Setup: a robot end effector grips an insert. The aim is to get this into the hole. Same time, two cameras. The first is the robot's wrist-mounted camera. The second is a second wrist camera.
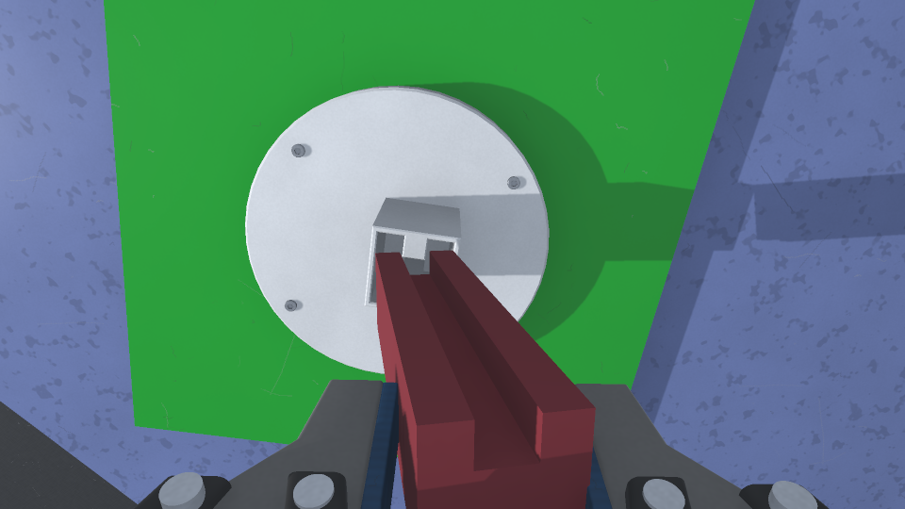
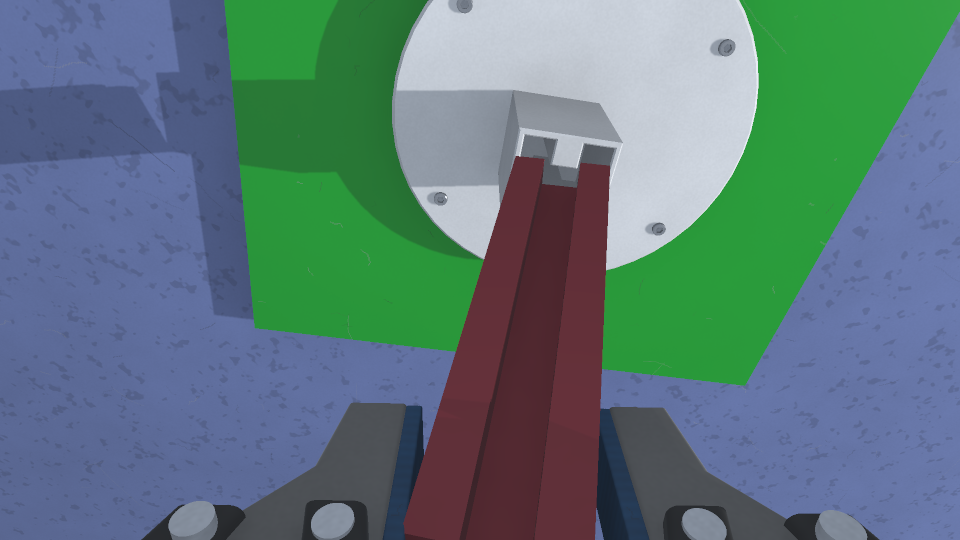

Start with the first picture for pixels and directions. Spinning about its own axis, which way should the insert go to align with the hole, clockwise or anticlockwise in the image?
It should go clockwise.
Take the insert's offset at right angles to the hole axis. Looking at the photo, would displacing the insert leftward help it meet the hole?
Yes
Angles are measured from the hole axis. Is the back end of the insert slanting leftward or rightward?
It slants rightward.
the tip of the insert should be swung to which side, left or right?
right
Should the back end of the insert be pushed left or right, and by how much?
Left, 10°
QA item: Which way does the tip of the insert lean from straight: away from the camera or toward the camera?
The tip leans 9° away from the camera.
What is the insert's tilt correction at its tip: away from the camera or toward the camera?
The tip needs 9° toward the camera.
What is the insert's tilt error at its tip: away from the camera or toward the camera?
The tip is off by 9° away from the camera.
